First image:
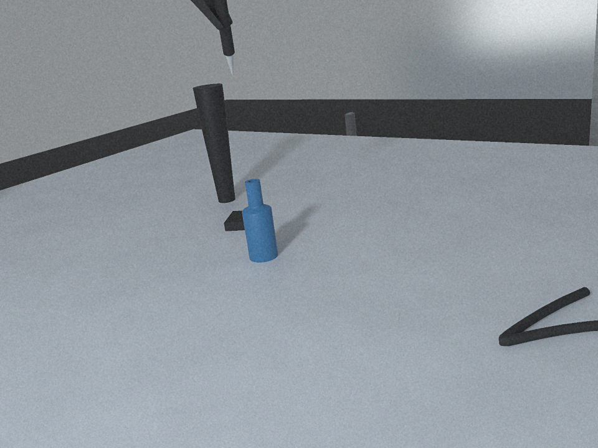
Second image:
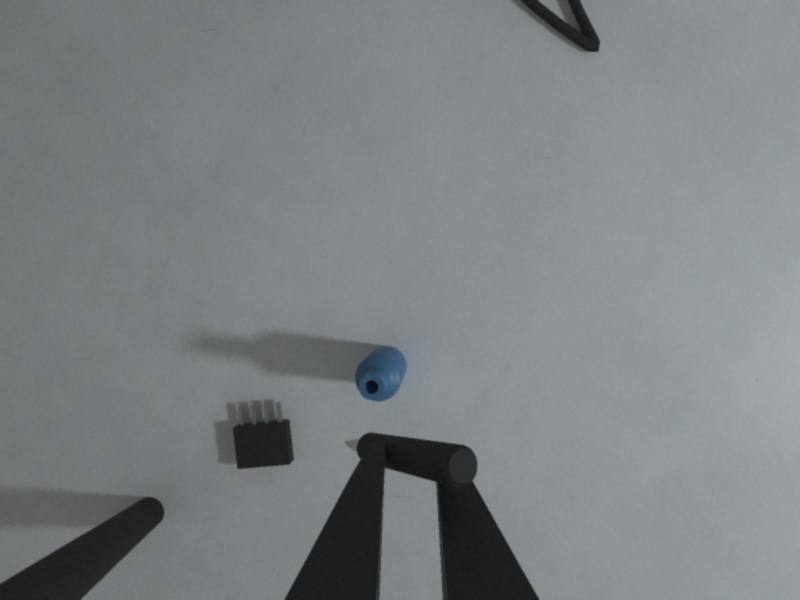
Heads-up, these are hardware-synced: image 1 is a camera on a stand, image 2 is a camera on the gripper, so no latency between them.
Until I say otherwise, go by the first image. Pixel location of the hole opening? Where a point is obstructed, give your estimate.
(252, 181)
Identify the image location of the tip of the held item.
(232, 75)
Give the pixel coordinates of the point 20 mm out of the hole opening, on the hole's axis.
(248, 157)
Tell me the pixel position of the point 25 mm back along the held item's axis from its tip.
(228, 47)
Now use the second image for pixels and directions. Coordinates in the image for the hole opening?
(371, 387)
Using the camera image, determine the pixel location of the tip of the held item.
(345, 442)
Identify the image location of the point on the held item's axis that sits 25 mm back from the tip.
(376, 448)
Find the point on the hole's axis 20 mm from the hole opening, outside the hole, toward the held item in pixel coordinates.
(365, 395)
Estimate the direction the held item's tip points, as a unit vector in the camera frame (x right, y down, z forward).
[-0.44, 0.18, 0.88]
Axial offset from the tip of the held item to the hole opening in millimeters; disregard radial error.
86.1 mm
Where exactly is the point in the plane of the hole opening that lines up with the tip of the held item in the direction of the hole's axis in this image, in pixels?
(378, 390)
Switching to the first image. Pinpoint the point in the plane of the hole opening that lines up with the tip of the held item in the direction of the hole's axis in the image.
(249, 182)
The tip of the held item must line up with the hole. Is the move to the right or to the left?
right
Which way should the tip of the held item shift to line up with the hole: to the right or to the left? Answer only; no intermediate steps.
right
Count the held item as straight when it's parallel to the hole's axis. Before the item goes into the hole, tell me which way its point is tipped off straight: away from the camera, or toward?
Away
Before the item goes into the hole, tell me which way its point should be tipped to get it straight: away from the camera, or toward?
Toward
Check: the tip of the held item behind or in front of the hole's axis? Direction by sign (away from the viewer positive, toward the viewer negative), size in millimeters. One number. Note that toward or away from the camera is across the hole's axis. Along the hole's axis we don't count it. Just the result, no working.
-2.8
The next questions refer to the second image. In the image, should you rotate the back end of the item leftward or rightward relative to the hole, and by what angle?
Leftward, 30°
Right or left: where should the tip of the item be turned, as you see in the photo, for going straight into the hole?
right
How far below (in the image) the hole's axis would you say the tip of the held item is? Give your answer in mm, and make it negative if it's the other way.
+1.4
